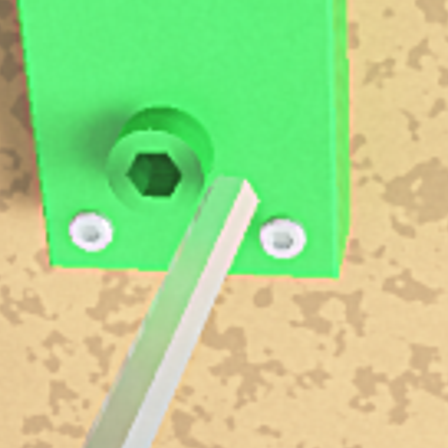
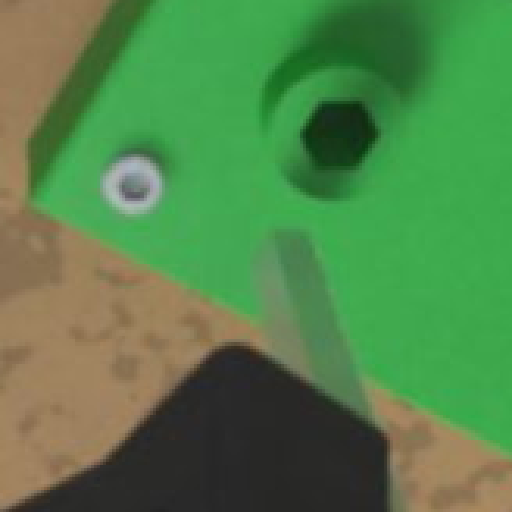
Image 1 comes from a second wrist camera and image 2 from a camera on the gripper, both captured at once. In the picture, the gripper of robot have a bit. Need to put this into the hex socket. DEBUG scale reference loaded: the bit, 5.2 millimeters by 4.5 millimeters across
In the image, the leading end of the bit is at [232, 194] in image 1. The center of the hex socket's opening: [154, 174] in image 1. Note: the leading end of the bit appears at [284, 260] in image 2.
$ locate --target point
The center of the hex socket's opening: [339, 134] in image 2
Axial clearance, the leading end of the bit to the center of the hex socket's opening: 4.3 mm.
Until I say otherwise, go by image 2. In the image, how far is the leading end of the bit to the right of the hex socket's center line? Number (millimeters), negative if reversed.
-6.5

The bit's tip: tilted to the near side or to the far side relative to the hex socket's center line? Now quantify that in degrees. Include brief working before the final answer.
If it were straight, the bit would be seen about 25° from end-on
It's seen about 16° from end-on
Its rear end leans 25 - 16 = 9° to the near side, so its tip points to the far side
Answer: 9° to the far side

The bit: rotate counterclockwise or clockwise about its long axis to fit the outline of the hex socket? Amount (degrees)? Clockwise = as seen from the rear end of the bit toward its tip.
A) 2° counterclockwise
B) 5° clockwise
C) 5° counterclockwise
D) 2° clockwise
C

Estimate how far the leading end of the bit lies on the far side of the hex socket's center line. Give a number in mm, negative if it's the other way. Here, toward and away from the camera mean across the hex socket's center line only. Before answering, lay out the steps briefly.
Image 2: tip at [284, 260], hex socket at [339, 134]
Image 1: tip at [232, 194], hex socket at [154, 174]
Let g be the gap along the axis, d the offset away from image 2's camera, and s the offset to the right in image 2
s ≈ -6.5 mm
In image 2 it looks 6.5 mm out along the axis: 0.38 g + 0.92 d + 0.05 s = 6.5
In image 1 it looks -1.4 mm out along the axis: 0.5 g - 0.84 d - 0.19 s = -1.4
Solving: g = 4.2 mm, d = 5.7 mm
Answer: 5.7
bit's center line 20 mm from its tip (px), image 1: [173, 323]
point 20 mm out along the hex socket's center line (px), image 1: [107, 276]
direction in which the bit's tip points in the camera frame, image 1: [0.34, -0.59, 0.73]
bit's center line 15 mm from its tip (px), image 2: [304, 326]
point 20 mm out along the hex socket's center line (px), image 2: [387, 251]
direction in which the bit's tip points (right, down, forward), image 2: [-0.09, -0.26, 0.96]
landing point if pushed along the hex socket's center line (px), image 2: [277, 235]
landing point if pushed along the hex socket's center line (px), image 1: [240, 174]

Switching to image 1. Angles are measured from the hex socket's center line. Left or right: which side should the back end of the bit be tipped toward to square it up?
Right

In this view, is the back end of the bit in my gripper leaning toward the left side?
Yes
